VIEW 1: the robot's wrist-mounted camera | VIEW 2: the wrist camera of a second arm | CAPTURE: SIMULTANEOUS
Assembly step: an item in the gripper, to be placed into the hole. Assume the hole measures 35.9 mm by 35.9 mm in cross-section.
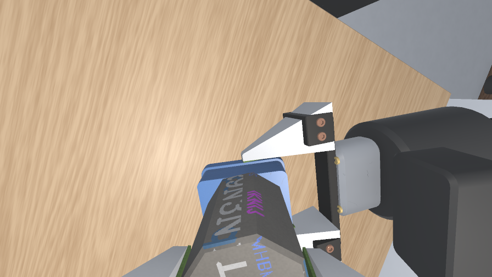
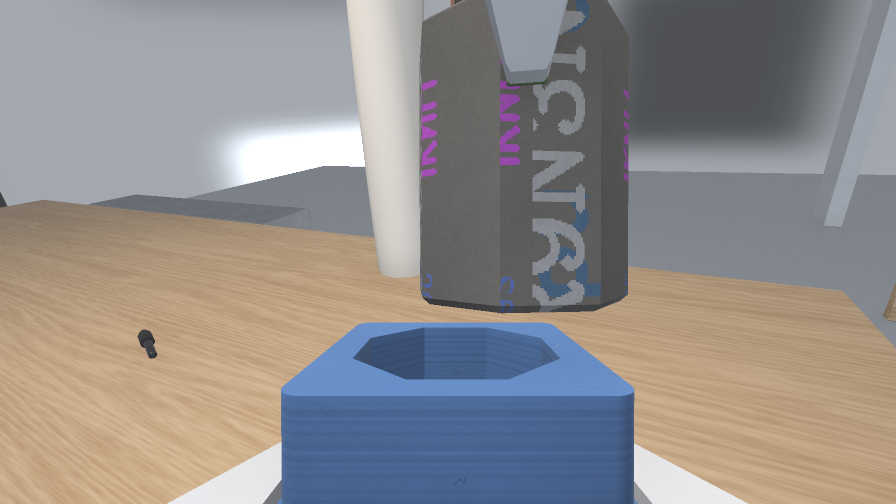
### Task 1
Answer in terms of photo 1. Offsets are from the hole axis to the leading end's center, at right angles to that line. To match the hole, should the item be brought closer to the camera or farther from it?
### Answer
Farther
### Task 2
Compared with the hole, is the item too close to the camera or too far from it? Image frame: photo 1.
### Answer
Too close
